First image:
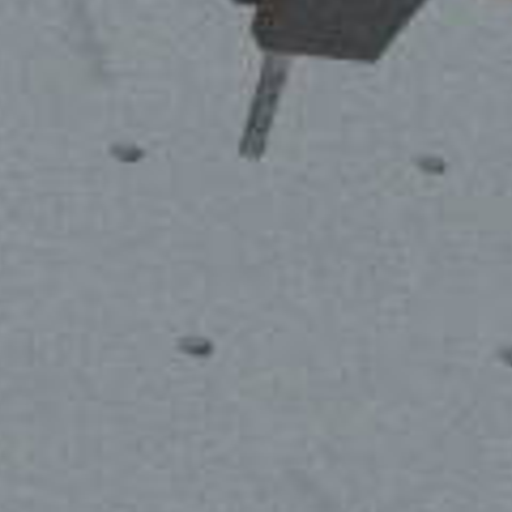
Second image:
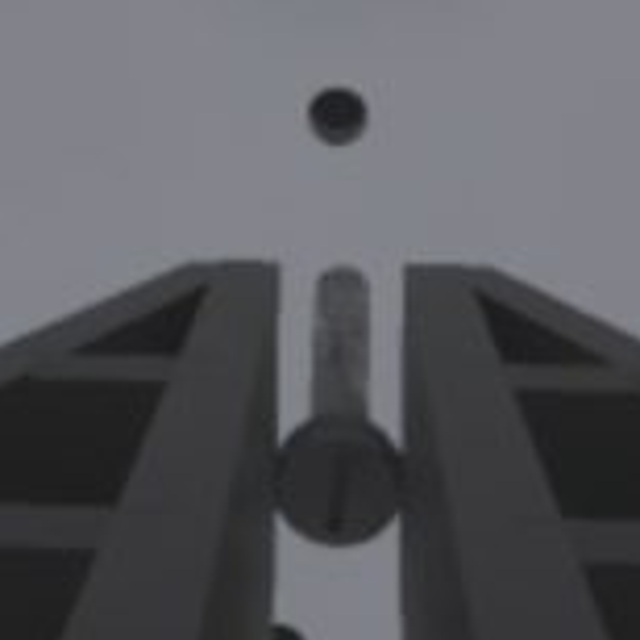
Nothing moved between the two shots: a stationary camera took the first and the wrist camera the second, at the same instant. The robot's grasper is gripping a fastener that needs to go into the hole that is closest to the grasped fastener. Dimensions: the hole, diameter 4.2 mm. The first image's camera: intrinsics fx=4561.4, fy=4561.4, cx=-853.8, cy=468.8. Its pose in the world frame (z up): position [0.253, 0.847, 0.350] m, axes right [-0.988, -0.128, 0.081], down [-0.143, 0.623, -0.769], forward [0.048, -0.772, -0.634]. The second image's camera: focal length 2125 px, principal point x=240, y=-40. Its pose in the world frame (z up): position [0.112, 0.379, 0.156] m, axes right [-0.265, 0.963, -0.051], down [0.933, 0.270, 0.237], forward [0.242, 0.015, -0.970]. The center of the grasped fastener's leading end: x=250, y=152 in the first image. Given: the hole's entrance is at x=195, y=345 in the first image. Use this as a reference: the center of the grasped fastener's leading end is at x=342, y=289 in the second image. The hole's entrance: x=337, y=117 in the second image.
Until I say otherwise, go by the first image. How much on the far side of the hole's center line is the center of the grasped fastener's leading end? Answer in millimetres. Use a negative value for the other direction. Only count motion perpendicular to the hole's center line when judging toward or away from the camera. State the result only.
-0.6

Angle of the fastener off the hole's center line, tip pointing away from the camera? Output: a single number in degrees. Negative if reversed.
0
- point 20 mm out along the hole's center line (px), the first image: x=233, y=213
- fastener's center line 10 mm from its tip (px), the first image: x=270, y=83
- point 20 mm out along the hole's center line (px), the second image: x=335, y=222
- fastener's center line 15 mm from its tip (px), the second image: x=339, y=411
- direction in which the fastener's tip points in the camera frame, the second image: [0.05, -0.24, 0.97]
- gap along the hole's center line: 29.3 mm
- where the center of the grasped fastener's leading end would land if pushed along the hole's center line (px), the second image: x=344, y=121
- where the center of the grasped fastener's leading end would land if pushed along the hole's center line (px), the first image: x=194, y=347
